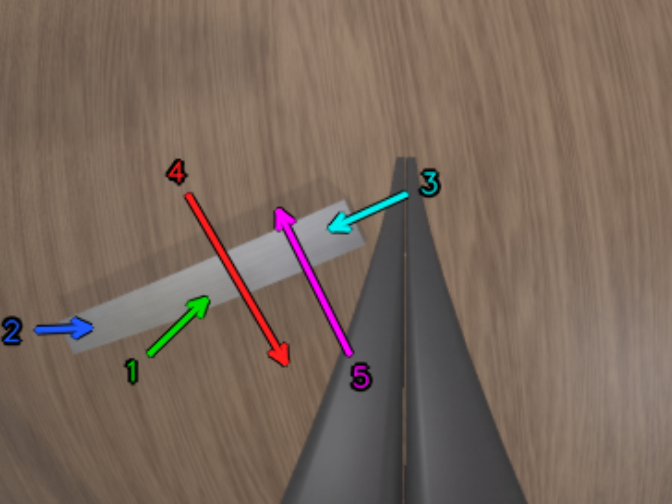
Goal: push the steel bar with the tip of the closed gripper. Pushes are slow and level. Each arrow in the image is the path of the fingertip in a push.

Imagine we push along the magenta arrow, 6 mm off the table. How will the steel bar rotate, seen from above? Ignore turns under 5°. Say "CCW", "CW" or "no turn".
CCW
